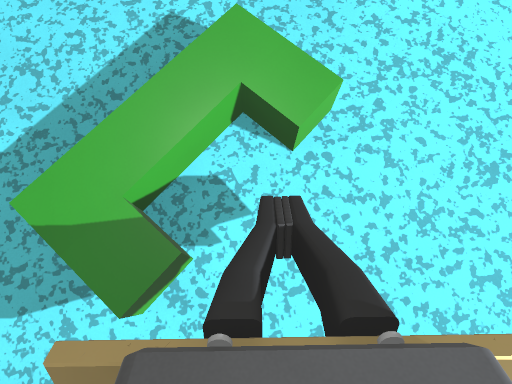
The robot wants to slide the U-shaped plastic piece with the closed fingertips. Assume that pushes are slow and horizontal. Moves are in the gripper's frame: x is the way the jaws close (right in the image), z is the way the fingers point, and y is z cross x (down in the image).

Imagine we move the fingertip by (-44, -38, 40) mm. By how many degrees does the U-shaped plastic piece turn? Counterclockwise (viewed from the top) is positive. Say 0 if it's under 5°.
23

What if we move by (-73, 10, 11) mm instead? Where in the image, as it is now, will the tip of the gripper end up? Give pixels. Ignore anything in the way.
(100, 220)
